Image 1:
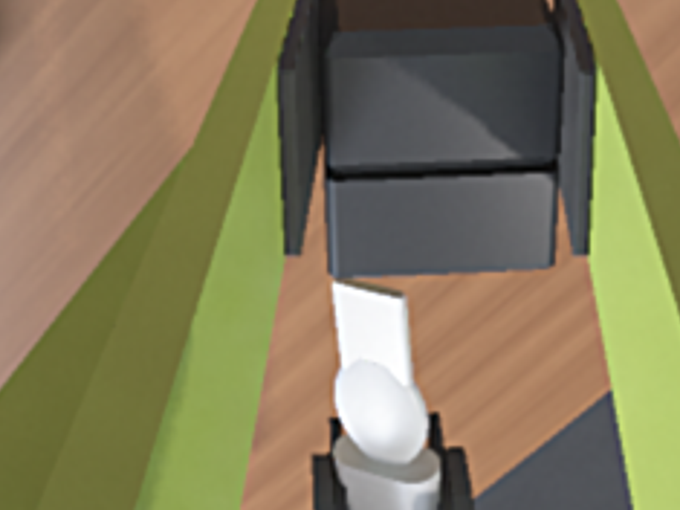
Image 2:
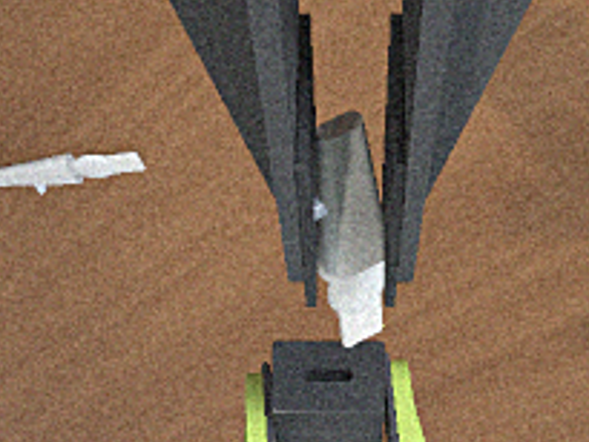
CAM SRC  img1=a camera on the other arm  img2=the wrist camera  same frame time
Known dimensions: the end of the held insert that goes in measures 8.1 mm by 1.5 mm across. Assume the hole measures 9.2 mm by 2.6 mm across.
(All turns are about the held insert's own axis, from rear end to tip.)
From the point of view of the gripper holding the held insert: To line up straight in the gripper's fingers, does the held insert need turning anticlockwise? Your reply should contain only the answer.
no
